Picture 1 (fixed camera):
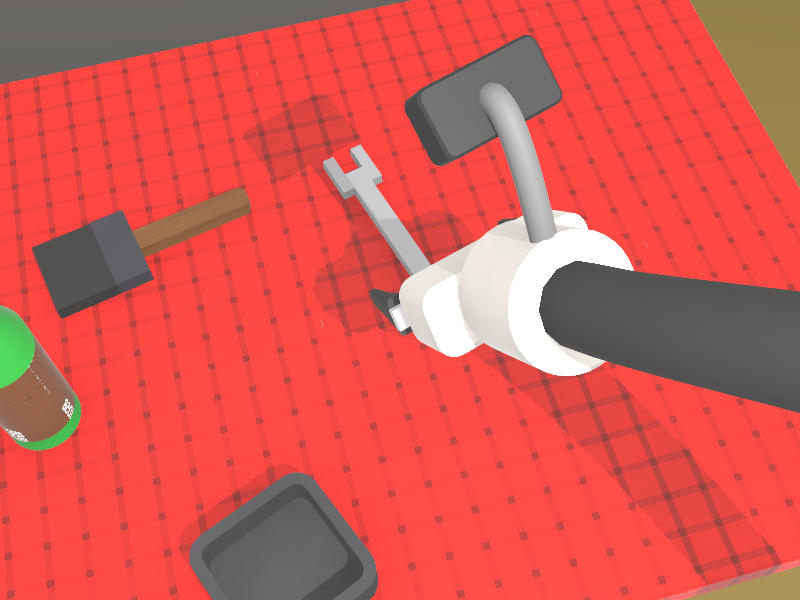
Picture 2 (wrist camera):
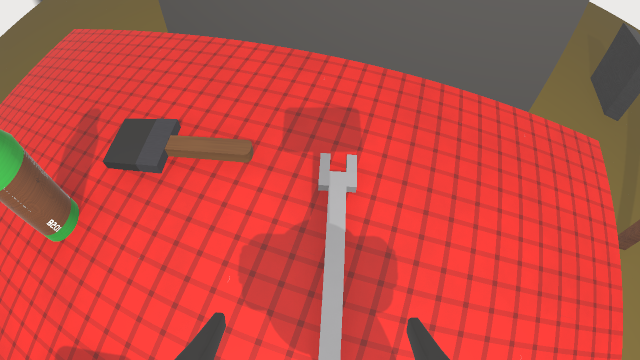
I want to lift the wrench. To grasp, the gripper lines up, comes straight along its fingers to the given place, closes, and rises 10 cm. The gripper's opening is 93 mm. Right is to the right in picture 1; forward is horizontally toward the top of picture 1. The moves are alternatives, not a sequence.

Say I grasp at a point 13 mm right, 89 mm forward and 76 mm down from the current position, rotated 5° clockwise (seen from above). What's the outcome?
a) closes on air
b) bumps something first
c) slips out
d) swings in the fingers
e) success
b

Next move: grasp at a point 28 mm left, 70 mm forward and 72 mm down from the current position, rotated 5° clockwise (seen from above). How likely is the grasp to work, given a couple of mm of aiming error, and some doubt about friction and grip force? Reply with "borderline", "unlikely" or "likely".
likely

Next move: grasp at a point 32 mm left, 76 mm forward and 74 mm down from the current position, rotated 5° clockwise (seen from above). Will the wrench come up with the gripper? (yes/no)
yes

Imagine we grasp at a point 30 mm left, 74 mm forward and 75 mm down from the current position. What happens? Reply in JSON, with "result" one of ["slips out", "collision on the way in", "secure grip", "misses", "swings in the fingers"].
{"result": "secure grip"}

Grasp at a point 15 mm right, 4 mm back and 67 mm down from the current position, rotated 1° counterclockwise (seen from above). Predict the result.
The fingers miss it, and close on air.

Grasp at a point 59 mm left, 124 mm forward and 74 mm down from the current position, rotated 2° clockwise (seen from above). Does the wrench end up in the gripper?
Yes.

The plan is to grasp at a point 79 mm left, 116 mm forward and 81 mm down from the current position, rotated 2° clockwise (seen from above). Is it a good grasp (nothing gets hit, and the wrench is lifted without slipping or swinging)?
No

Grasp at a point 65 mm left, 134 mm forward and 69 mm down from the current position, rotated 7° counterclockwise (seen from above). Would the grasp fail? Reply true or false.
true
